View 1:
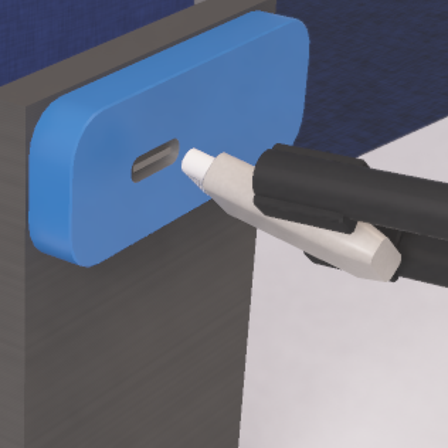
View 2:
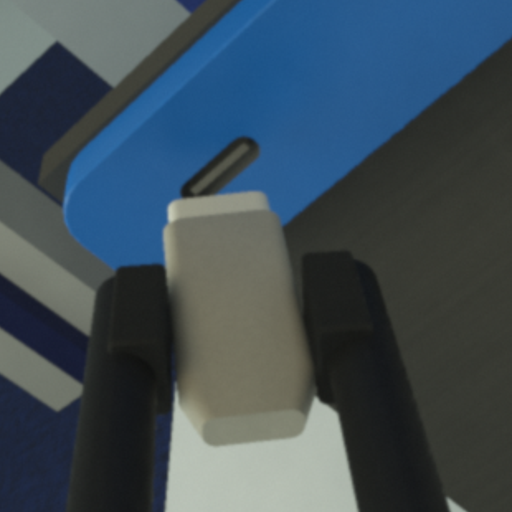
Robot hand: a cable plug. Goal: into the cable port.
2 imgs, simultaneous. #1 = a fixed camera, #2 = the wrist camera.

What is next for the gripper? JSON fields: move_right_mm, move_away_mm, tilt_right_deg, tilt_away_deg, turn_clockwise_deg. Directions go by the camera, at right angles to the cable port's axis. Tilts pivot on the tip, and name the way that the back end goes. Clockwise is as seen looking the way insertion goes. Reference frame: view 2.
{"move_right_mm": 0.9, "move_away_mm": 0.2, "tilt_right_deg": -2, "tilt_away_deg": -8, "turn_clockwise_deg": -41}
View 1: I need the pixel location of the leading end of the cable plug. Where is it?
[199, 170]
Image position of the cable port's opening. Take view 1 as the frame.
[155, 160]
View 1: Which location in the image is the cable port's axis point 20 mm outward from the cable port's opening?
[239, 185]
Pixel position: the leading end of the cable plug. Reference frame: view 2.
[217, 205]
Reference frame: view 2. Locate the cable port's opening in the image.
[219, 171]
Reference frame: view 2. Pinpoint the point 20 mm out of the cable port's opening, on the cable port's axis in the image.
[227, 239]
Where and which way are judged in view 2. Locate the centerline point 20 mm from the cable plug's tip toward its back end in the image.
[232, 295]
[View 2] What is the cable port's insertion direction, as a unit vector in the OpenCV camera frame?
[-0.02, -0.46, 0.89]
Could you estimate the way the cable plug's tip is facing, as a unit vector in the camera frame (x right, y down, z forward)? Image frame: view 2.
[-0.08, -0.57, 0.82]
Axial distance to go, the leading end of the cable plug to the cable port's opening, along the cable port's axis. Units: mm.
11 mm
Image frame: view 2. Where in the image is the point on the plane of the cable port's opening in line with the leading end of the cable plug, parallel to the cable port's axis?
[214, 171]
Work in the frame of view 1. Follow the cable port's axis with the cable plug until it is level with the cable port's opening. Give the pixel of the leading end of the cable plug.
[154, 157]
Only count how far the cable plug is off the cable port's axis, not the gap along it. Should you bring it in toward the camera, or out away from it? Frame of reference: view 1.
Out away from it
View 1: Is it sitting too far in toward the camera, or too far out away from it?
Too far in toward the camera
